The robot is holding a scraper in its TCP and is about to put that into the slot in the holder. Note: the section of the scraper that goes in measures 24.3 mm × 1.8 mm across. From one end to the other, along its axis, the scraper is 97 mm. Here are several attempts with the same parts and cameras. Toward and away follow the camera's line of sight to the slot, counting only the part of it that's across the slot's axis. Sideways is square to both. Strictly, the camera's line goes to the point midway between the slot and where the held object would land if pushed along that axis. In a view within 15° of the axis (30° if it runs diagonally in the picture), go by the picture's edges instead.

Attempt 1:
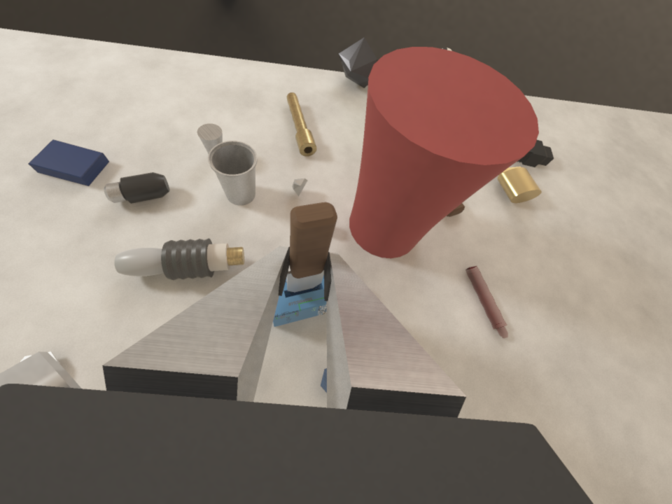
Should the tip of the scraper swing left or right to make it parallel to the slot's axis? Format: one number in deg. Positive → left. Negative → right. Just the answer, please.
0
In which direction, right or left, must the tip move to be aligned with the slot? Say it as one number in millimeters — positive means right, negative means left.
0
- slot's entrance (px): (303, 289)
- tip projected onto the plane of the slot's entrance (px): (303, 289)

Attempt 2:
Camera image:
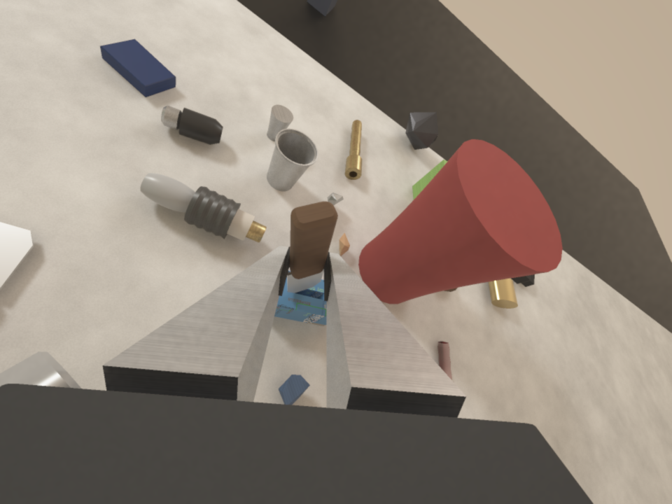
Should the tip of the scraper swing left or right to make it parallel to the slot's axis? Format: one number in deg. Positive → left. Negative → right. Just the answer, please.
+19
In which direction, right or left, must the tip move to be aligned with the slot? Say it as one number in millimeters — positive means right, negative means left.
+3
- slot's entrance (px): (306, 292)
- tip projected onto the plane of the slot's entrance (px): (302, 290)

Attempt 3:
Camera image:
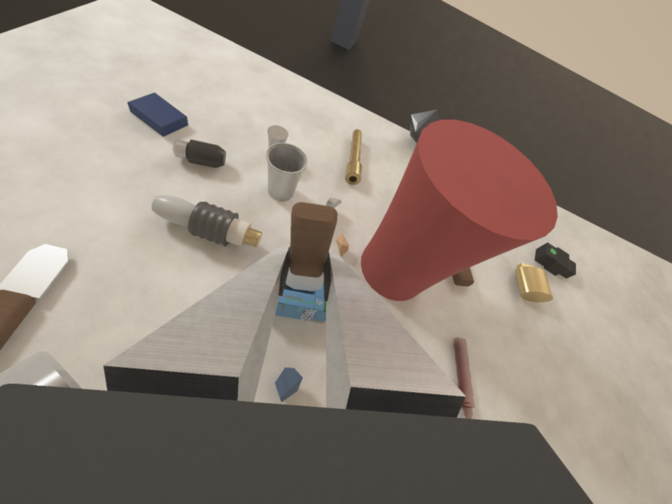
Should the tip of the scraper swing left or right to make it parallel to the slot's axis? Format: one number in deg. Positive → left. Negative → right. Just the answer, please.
+6
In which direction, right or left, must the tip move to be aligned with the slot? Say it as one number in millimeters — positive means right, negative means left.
-4
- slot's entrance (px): (297, 288)
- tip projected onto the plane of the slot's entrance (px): (300, 295)

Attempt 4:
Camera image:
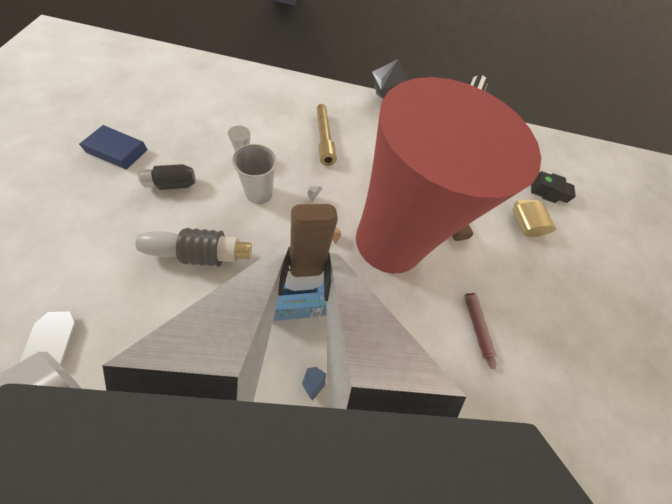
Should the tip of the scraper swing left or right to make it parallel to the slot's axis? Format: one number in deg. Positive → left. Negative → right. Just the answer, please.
0
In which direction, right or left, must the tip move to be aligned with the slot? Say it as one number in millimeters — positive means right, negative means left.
-3
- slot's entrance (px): (299, 290)
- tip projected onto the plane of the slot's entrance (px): (302, 295)

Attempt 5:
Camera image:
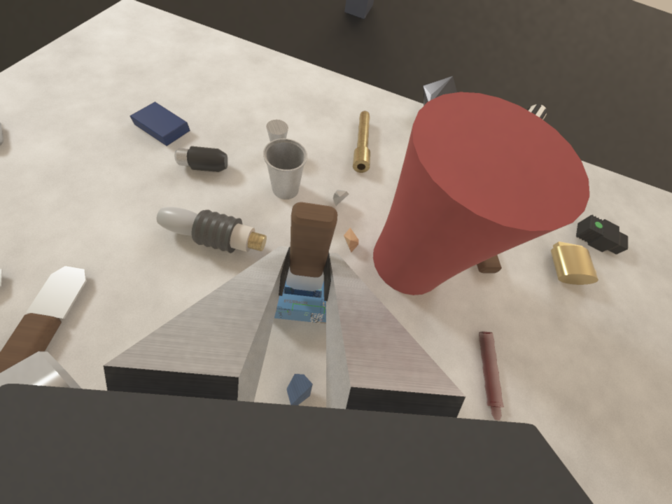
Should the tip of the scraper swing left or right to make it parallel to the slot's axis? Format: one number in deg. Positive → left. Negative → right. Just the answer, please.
0
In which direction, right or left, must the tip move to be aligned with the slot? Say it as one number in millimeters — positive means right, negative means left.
0
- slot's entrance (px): (303, 292)
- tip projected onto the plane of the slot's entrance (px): (303, 292)

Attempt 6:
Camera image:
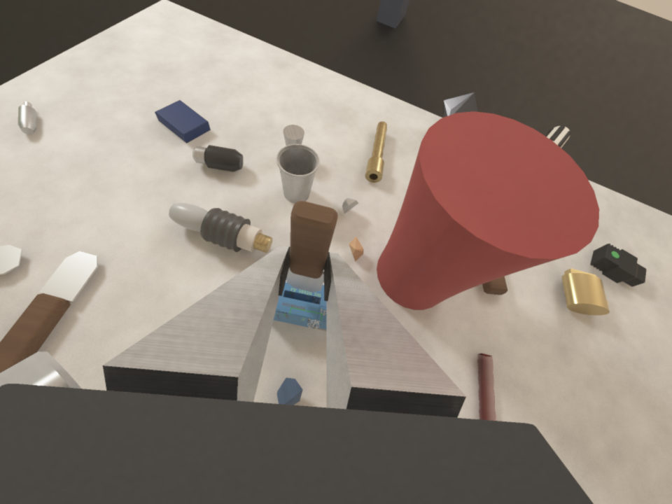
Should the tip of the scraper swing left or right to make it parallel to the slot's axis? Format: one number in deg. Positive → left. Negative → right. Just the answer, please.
0
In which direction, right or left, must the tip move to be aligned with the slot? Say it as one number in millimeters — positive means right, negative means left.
0
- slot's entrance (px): (302, 297)
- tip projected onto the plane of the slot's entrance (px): (302, 293)

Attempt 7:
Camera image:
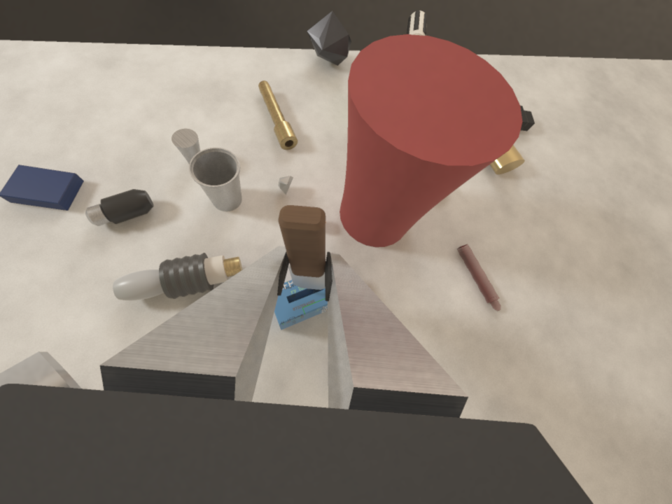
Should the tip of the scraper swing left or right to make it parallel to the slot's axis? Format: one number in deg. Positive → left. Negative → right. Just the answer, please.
+6
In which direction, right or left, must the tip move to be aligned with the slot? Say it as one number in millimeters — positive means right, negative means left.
-4
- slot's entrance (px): (305, 293)
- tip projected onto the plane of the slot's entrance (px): (310, 290)

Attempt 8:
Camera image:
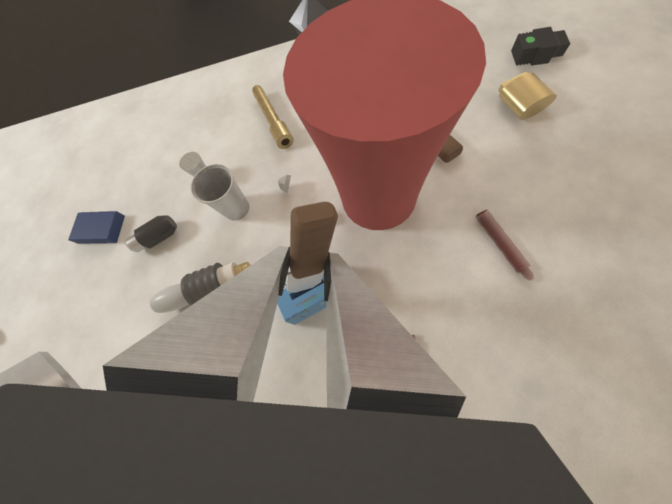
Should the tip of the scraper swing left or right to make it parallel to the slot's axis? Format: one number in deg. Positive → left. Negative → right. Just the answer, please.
-16
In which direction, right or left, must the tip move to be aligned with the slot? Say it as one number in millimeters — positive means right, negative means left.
0
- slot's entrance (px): (306, 288)
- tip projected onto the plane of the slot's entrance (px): (307, 292)
